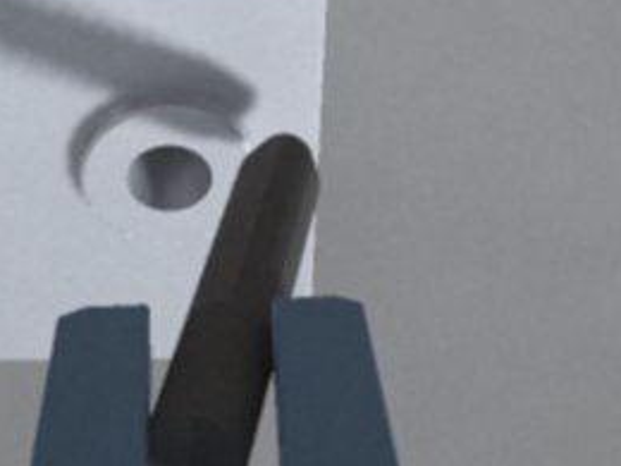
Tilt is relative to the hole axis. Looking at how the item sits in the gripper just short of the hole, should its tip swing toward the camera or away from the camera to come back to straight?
Its tip should swing 15° toward the camera.
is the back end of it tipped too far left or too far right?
left
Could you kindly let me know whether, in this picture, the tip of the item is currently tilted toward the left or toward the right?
The tip is tilted toward the right.
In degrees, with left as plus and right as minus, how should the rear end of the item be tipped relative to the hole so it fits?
-10°
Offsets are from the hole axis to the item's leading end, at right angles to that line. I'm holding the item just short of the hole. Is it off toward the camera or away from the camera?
It's off toward the camera.
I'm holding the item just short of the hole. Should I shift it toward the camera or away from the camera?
I should shift it away from the camera.
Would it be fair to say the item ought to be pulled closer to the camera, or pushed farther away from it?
pushed
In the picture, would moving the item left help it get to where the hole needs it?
Yes
